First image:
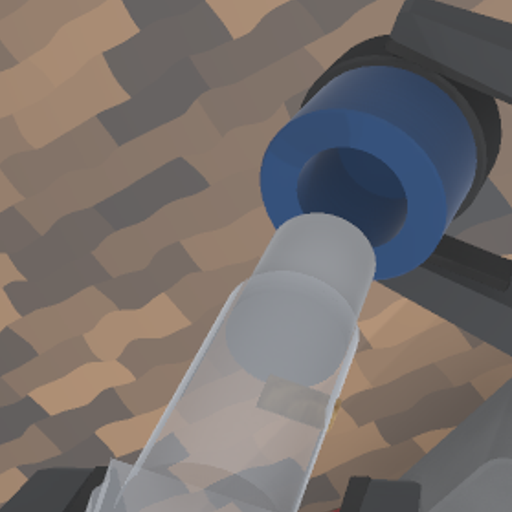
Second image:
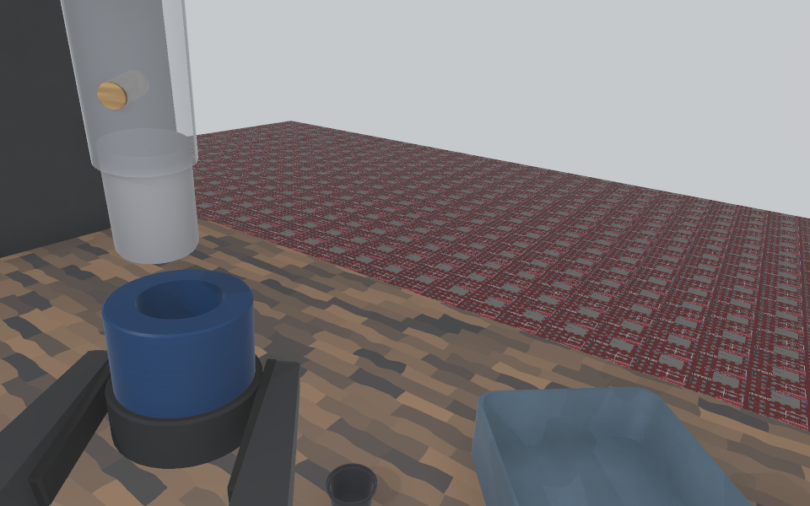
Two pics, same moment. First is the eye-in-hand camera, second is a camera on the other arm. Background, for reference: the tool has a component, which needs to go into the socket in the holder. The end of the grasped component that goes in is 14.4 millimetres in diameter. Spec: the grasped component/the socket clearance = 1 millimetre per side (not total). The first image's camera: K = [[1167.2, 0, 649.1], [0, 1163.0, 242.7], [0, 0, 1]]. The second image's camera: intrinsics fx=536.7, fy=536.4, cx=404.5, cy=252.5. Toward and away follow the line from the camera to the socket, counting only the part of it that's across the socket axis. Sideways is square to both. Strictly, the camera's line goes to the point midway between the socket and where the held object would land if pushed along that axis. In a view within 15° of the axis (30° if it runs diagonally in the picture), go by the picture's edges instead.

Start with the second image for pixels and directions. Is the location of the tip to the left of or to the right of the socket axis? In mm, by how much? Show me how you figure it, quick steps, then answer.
Tip at (158, 244), socket at (181, 298)
Gap along the axis ≈ 11.7 mm
Pushed straight in, it lands at (163, 299)
Its miss has a component of 17.3 px left
Scale that way ≈ 5.54 px/mm
Offset = 17.3 / 5.54 = 3.1 mm
Answer: Left, 3.1 mm
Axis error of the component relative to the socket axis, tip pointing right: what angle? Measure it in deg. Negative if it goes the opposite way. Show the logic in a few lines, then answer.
Tip at (158, 244)
30 mm back along its center line: (136, 82)
If it were straight, that would be at (141, 78)
The difference has a component of 5.7 px left
At about 6.83 px/mm, that's 5.7 / 6.83 = 0.8 mm
Its rear end leans asin(0.8 / 30) = 2° that way, so its tip points right
Answer: +2
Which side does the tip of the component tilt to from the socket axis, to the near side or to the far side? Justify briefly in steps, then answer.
Tip at (158, 244)
30 mm back along its center line: (136, 82)
If it were straight, that would be at (141, 78)
The difference has a component of 2.8 px to the near side
At about 0.76 px/mm, that's 2.8 / 0.76 = 3.7 mm
Its rear end leans asin(3.7 / 30) = 7° that way, so its tip points to the far side
Answer: Far side
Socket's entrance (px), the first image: (352, 199)
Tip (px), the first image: (323, 256)
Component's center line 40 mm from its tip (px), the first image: (236, 447)
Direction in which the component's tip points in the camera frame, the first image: [-0.01, -0.51, 0.86]
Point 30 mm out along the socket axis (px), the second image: (168, 148)
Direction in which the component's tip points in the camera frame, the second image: [-0.11, 0.86, 0.50]
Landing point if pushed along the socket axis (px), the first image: (352, 218)
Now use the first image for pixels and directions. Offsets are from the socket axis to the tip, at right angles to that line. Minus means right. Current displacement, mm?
-1.7 mm
